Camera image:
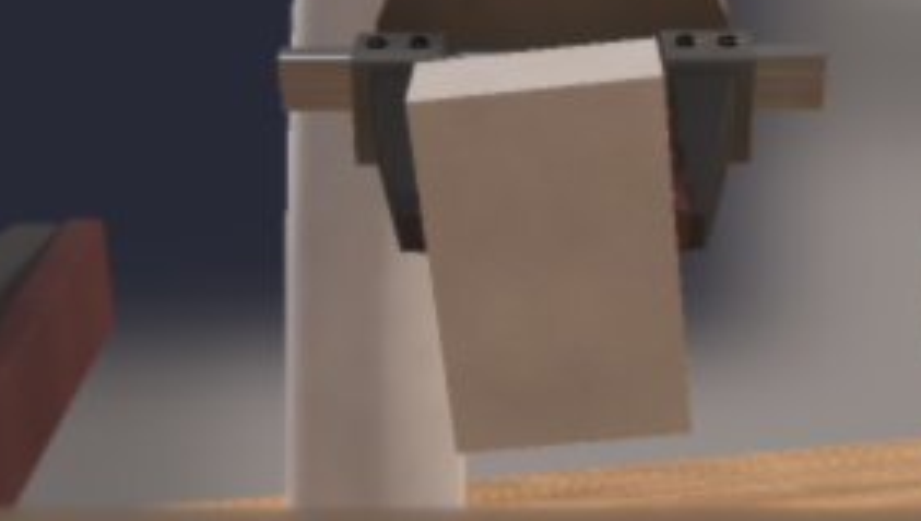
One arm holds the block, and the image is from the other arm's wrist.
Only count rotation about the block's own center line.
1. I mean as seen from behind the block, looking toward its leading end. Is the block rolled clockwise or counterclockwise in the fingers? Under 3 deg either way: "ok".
Clockwise
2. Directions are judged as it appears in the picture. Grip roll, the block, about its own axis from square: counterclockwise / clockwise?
Counterclockwise
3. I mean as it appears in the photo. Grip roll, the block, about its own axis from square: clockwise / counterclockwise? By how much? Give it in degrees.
6 deg counterclockwise
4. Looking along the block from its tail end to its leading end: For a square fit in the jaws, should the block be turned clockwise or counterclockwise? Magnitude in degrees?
6 deg counterclockwise
